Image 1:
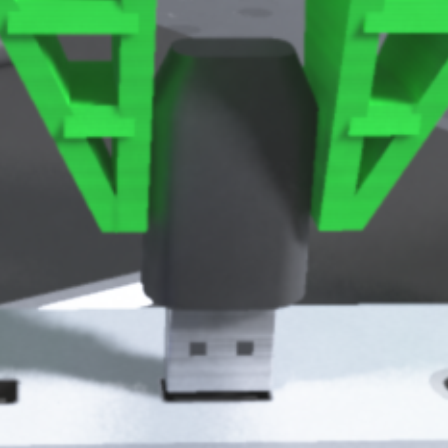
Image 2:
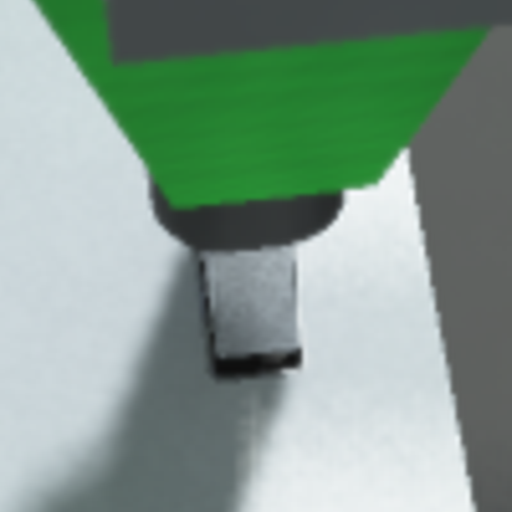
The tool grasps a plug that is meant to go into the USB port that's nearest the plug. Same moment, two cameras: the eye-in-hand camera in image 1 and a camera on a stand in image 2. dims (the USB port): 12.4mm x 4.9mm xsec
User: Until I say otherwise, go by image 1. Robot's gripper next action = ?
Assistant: It's lined up and straight, so guide it straight in.
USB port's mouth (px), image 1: [214, 389]
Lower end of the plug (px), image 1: [216, 381]
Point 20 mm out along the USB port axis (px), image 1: [222, 233]
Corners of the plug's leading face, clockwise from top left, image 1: [163, 371], [265, 370], [271, 391], [166, 393]
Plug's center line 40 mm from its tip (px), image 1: [233, 48]
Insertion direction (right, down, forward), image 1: [0.00, 0.94, 0.35]
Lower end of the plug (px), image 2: [246, 271]
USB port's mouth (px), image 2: [246, 286]
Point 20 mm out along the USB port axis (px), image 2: [233, 38]
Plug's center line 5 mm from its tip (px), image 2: [242, 213]
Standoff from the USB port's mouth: 1 mm
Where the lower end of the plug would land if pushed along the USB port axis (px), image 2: [246, 283]
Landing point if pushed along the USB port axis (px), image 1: [216, 389]
